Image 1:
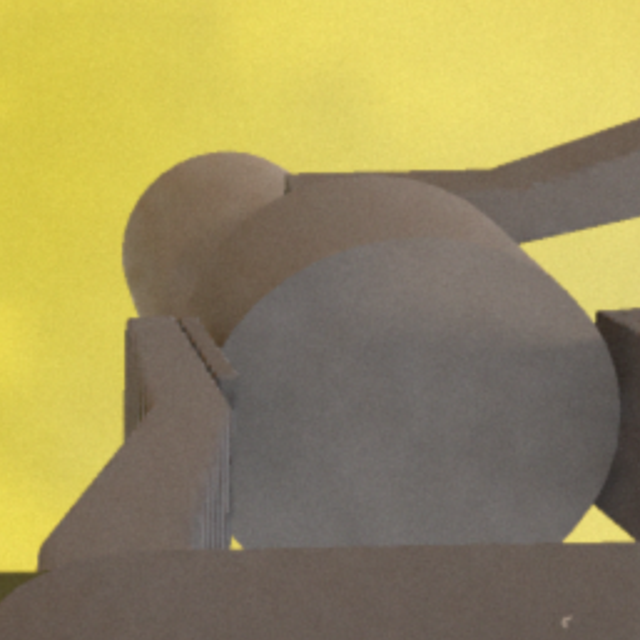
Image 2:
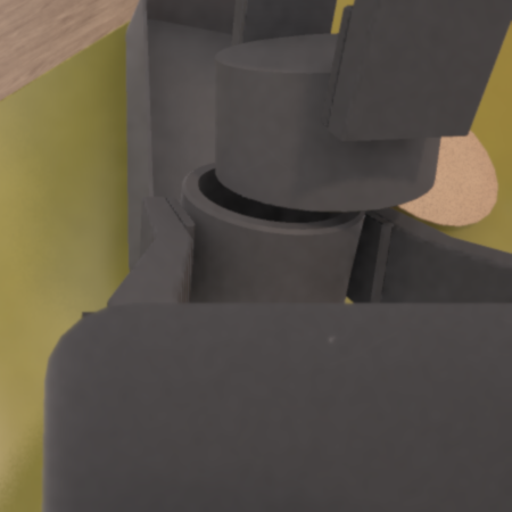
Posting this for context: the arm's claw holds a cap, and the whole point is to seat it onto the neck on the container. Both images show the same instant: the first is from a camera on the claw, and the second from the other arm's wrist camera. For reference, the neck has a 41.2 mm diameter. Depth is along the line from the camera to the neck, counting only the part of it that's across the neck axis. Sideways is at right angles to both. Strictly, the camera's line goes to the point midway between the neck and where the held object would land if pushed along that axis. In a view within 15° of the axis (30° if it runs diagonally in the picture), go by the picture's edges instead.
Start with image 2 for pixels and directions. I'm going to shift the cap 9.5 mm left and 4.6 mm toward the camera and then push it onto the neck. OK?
No. Swing the cap's back end 6.7 deg right, pivoting on its leading end. Then make that move, and slide it straight on.
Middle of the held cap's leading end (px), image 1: [355, 343]
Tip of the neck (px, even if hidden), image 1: [341, 406]
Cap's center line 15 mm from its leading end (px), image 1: [379, 387]
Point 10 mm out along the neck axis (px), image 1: [360, 430]
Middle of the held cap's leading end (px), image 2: [317, 171]
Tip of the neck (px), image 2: [270, 190]
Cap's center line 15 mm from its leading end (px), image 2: [321, 109]
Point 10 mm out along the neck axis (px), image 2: [276, 151]
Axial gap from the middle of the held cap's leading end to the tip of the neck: 4.8 mm
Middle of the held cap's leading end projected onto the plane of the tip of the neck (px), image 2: [313, 189]
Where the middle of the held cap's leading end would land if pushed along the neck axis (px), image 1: [347, 333]
